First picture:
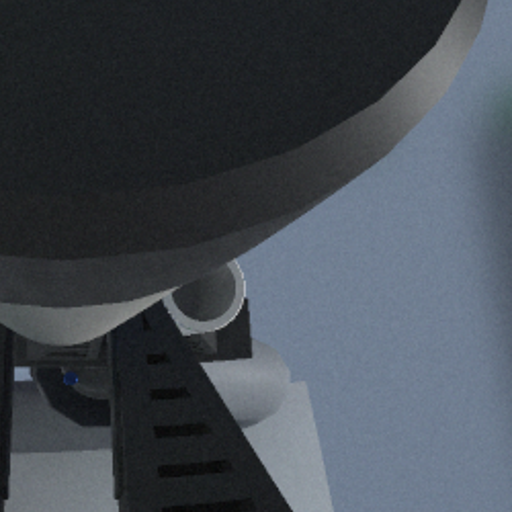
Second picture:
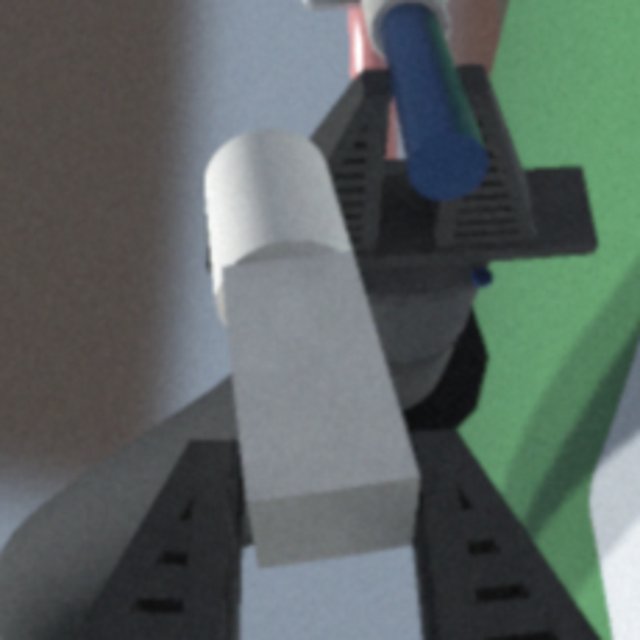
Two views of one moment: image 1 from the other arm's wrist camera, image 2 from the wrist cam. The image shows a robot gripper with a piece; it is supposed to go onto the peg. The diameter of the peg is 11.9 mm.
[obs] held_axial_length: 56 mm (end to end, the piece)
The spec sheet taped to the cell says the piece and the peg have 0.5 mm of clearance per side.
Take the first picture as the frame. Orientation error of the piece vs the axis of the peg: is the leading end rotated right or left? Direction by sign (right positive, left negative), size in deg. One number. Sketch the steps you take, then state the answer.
Leading end at [204, 287]
20 mm back along its center line: [172, 298]
If it were straight, that would be at [184, 298]
The difference has a component of 11.7 px left
At about 4.57 px/mm, that's 11.7 / 4.57 = 2.6 mm
Its back end leans asin(2.6 / 20) = 7° that way, so its leading end points right
So: 7
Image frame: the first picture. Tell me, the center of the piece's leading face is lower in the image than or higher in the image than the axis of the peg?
Higher
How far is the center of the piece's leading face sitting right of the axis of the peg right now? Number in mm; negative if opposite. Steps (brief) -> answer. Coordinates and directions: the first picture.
Leading end at [204, 287], peg at [61, 305]
Gap along the axis ≈ 5.6 mm
Pushed straight on, it lands at [210, 283]
Its miss has a component of 150.4 px right
Scale that way ≈ 5.7 px/mm
Offset = 150.4 / 5.7 = 26.4 mm
So: 26.4
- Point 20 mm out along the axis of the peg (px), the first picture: [61, 313]
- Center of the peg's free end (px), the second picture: [448, 167]
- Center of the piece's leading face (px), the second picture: [266, 179]
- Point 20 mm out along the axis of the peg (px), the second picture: [471, 254]
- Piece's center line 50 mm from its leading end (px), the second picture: [324, 474]
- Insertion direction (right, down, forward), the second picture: [-0.01, -0.50, 0.87]
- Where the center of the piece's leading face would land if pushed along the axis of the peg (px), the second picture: [267, 157]
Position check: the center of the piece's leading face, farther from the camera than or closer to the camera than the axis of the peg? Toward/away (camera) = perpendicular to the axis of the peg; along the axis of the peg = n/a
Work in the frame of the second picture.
Closer
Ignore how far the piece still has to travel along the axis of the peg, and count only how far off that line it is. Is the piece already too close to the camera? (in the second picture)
Yes
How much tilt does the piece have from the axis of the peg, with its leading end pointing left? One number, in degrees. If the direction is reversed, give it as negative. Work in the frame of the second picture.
7
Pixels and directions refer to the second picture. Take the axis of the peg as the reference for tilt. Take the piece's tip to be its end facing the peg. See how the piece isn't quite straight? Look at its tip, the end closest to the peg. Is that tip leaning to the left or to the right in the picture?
Left
